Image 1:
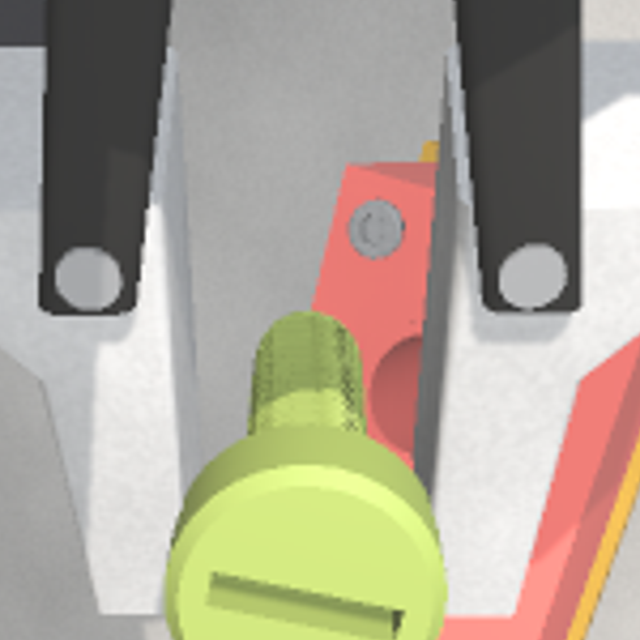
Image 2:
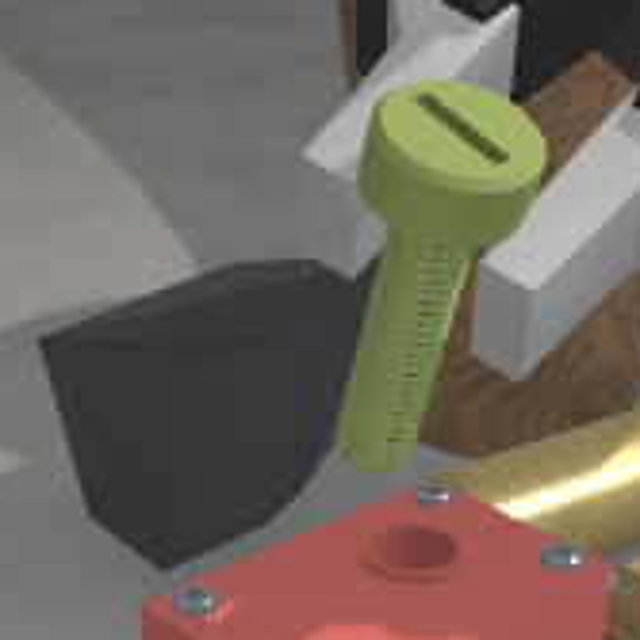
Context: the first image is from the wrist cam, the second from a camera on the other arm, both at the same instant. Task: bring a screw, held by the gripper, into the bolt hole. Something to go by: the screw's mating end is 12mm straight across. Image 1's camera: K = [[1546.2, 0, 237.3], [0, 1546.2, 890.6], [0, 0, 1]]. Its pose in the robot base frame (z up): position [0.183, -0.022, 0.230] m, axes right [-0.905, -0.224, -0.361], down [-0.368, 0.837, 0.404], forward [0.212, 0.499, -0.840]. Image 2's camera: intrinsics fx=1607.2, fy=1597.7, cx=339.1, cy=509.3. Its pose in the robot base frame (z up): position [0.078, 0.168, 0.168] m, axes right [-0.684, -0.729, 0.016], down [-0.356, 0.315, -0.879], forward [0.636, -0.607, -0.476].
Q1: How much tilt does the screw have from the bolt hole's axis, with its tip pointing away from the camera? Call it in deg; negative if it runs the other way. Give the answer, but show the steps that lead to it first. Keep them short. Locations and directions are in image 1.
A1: Tip at [307, 363]
50 mm back along its center line: [305, 561]
If it were straight, that would be at [112, 434]
The difference has a component of 111.5 px nearer to the camera
At about 10.91 px/mm, that's 111.5 / 10.91 = 10.2 mm
Its back end leans asin(10.2 / 50) = 12° that way, so its tip points further from the camera
Answer: 12
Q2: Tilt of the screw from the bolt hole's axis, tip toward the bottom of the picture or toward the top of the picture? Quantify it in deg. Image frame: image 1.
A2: Up, 18°
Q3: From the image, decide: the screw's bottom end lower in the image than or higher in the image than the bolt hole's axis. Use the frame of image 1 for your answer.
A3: Higher
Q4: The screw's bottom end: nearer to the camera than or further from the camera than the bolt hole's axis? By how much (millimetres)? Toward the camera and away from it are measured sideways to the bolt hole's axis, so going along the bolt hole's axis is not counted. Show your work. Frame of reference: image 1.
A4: Image 1: tip at [307, 363], bolt hole at [425, 396]
Image 2: tip at [373, 446], bolt hole at [413, 547]
Let g be the gap along the axis, d the offset away from image 1's camera, and s the offset downward in image 1
s ≈ -8.4 mm
In image 1 it looks 10.1 mm out along the axis: 0.28 g + 0.96 d + 0.08 s = 10.1
In image 2 it looks 15.2 mm out along the axis: 0.87 g + 0.04 d - 0.49 s = 15.2
Solving: g = 12.4 mm, d = 7.6 mm
Answer: Further, 7.6 mm
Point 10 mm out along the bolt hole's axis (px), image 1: [402, 408]
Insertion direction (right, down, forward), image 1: [0.36, -0.40, 0.84]
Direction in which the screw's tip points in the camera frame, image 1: [0.04, -0.60, 0.80]
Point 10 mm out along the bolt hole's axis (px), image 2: [416, 489]
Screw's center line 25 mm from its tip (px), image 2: [406, 325]
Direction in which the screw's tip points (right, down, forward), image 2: [-0.17, 0.65, 0.74]
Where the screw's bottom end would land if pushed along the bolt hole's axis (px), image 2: [371, 517]
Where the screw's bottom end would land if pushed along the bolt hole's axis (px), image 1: [341, 351]
